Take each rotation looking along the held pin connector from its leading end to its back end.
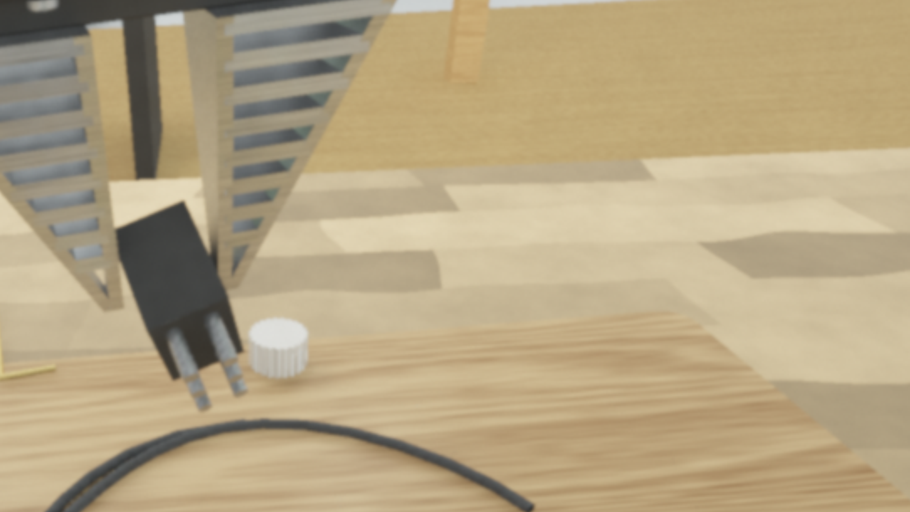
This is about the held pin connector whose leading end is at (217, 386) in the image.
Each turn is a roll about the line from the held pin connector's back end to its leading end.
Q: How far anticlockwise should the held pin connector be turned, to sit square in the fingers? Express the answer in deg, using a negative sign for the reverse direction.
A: -13
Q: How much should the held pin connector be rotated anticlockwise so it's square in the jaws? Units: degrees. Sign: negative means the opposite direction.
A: -13
